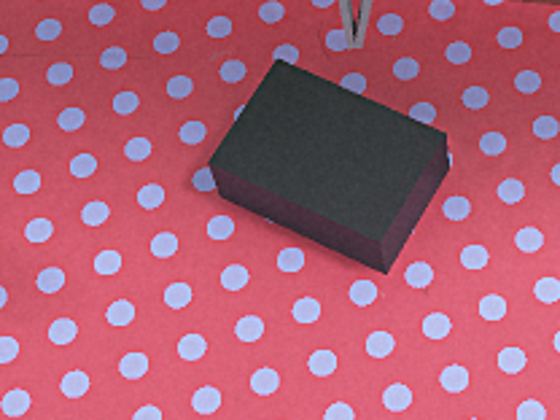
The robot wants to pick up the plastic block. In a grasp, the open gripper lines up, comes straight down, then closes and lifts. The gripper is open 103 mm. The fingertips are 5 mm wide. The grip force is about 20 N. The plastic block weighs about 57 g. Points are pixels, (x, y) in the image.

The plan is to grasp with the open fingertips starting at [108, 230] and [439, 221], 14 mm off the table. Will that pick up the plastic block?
No
